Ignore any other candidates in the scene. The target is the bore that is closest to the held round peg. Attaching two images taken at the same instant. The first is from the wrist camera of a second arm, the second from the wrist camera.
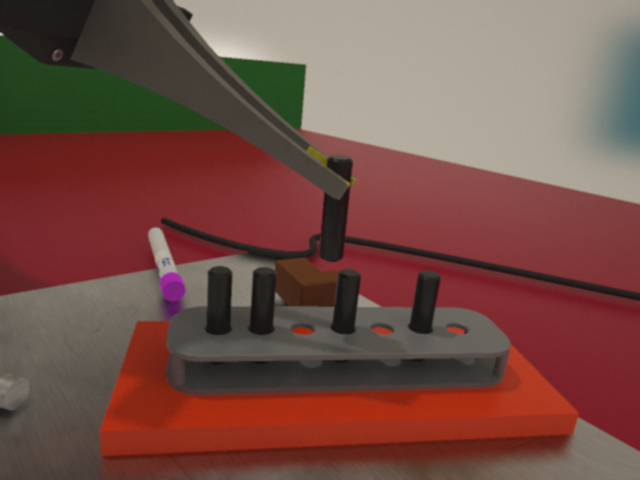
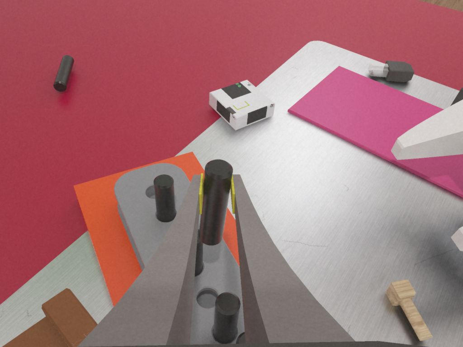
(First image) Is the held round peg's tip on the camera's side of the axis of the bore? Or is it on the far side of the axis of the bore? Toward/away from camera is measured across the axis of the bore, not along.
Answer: Camera's side
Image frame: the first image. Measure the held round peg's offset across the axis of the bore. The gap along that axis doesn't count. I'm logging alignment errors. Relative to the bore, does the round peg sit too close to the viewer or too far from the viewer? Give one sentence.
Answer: It sits too close to the viewer.
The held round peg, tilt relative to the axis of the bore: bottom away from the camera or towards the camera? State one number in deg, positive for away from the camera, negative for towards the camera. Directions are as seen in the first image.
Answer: 3
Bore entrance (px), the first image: [302, 328]
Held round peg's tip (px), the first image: [330, 258]
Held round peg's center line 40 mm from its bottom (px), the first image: [340, 161]
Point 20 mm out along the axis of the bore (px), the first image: [306, 285]
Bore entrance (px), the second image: [207, 297]
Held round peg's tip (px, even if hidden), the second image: [210, 237]
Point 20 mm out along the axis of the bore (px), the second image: [208, 274]
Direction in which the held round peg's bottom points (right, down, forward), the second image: [-0.11, 0.70, 0.71]
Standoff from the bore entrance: 0.0345 m
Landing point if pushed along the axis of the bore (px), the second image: [208, 279]
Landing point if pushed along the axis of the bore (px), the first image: [322, 332]
